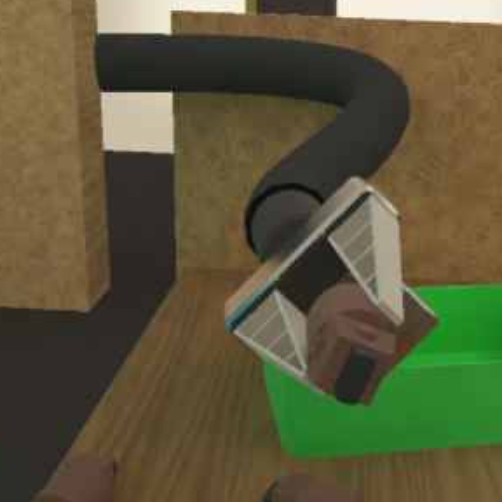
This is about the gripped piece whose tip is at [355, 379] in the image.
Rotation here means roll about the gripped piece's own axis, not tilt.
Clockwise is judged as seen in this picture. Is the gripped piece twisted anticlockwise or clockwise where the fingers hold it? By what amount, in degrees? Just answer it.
anticlockwise, 22.5°
